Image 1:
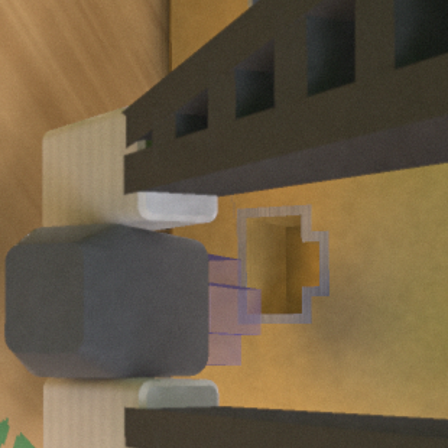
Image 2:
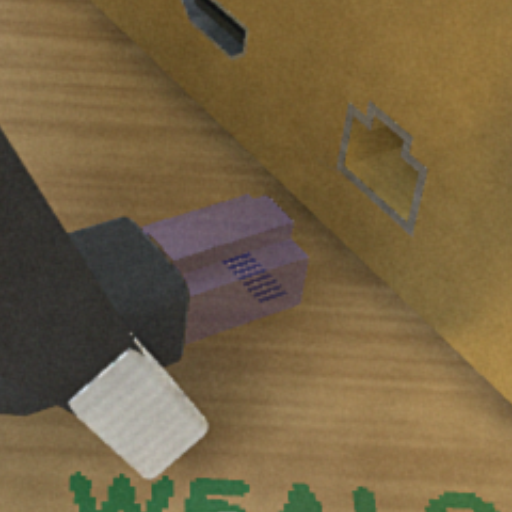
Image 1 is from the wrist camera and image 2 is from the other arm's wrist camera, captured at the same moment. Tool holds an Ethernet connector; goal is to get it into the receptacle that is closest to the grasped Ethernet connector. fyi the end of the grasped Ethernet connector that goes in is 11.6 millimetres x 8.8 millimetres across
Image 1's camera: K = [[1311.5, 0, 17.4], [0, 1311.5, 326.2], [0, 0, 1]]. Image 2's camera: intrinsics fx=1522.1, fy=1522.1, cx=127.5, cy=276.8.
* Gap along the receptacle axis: 19 mm

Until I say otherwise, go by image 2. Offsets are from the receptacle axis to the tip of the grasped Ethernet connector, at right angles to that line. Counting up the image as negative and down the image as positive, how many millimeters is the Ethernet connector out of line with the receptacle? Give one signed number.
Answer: +5 mm

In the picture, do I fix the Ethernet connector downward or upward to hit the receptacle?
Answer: Fix it upward in the picture.
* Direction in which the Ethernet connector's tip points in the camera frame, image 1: [0.51, 0.02, 0.86]
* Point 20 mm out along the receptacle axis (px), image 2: (234, 215)
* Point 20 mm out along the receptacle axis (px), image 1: (212, 256)

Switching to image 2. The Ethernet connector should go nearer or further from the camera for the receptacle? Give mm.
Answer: Further, 4 mm.
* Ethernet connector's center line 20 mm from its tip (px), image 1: (137, 306)
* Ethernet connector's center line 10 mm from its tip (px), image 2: (195, 274)
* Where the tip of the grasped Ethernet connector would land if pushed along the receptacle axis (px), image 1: (271, 315)
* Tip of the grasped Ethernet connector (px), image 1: (214, 313)
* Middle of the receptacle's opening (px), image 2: (380, 168)
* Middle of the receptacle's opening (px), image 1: (274, 265)
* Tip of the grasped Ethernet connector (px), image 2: (275, 248)
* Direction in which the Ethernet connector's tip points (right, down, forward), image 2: [0.87, -0.28, 0.41]
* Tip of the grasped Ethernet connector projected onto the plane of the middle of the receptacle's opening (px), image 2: (414, 201)
